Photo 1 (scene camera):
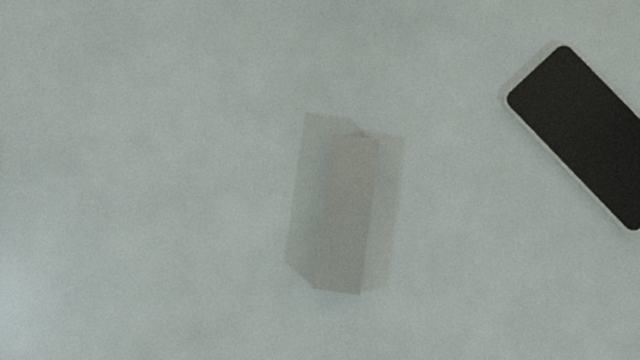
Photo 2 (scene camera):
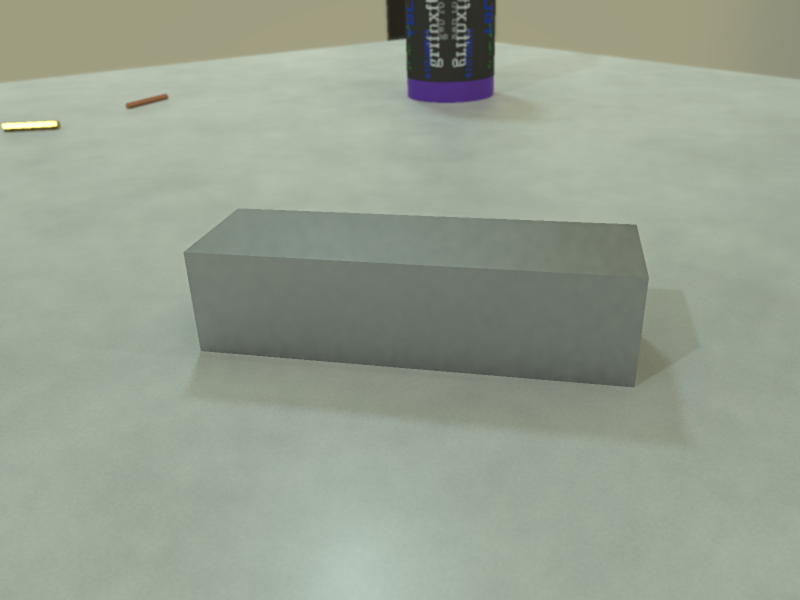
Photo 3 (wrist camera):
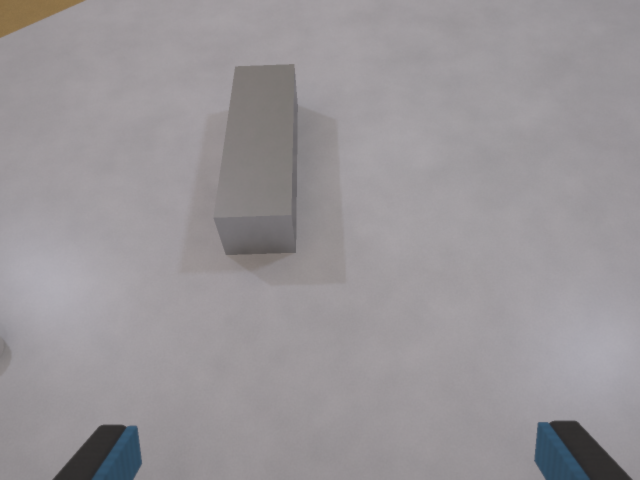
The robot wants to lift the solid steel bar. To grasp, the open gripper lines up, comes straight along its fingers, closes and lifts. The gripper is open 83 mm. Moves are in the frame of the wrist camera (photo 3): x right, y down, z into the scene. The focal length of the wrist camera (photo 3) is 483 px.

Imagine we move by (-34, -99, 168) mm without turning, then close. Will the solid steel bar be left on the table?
No

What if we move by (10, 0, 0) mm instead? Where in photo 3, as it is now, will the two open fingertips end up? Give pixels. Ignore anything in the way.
(188, 443) and (583, 440)

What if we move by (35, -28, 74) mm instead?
(311, 281) and (540, 278)
